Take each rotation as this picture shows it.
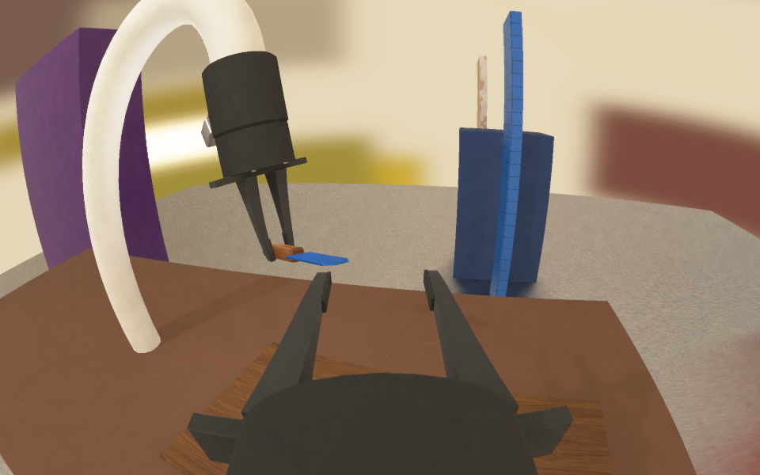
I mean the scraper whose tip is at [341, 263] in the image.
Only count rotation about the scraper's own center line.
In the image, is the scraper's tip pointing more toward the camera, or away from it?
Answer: toward
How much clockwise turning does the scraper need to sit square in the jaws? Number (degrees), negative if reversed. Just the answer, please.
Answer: -11.5
